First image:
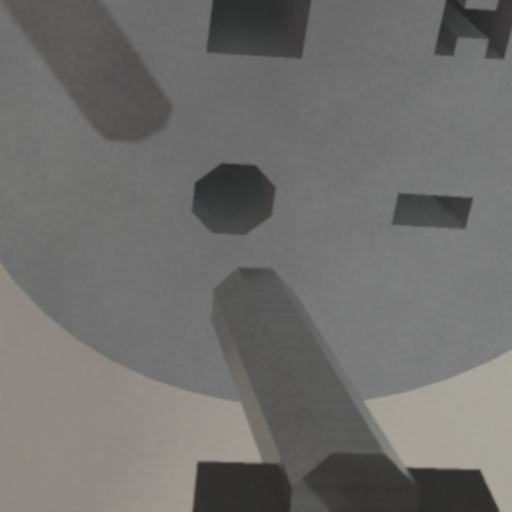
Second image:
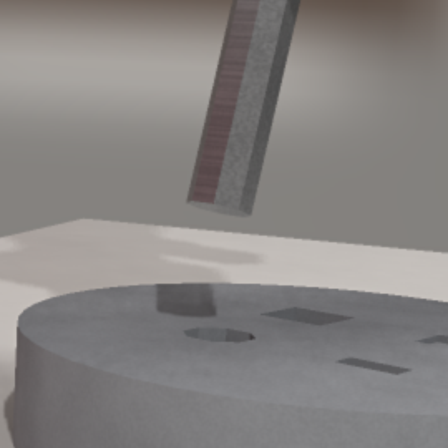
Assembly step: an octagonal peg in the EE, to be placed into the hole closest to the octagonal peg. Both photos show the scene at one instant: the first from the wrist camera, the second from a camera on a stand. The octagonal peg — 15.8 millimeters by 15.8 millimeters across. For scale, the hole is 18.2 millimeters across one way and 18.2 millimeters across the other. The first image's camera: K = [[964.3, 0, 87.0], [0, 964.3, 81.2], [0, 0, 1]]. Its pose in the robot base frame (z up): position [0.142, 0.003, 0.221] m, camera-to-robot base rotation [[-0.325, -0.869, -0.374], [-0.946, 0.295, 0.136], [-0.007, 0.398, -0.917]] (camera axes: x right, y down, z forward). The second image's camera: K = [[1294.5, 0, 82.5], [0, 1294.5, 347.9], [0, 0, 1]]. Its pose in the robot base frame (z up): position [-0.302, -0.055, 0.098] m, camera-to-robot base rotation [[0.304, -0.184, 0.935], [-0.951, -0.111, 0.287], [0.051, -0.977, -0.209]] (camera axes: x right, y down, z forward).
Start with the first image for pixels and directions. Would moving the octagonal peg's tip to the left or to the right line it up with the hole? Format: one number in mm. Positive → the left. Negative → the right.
-1.5

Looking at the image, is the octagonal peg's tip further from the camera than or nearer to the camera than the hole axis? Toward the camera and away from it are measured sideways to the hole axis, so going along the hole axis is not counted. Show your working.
The first image: tip at (252, 306), hole at (233, 199)
The second image: tip at (218, 209), hole at (219, 334)
Let g be the gap along the axis, d the offset away from the first image's camera, and s the offset to the right in the first image
s ≈ -1.5 mm
In the first image it looks 20.9 mm out along the axis: 0.52 g + 0.85 d + 0.01 s = 20.9
In the second image it looks 31.9 mm out along the axis: 0.98 g - 0.19 d - 0.05 s = 31.9
Solving: g = 33.3 mm, d = 4.2 mm
Answer: further

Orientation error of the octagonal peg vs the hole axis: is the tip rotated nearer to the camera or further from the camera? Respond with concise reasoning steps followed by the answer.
If it were straight, the octagonal peg would be seen about 38° from end-on
It's seen about 23° from end-on
Its back end leans 38 - 23 = 15° nearer to the camera, so its tip points further from the camera
Answer: further

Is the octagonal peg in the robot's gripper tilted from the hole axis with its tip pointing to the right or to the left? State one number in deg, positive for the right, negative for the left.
-5
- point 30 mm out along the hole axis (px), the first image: (253, 277)
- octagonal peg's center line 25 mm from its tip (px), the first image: (279, 361)
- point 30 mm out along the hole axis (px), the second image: (227, 221)
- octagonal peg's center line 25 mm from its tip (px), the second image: (240, 113)
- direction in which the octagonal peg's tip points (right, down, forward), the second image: [-0.22, 0.97, 0.00]
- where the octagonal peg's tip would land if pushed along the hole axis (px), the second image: (209, 336)
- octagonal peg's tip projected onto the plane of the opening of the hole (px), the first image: (230, 216)

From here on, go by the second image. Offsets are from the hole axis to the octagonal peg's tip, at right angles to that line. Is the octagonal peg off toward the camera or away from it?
toward

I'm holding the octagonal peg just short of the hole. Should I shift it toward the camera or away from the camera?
I should shift it away from the camera.
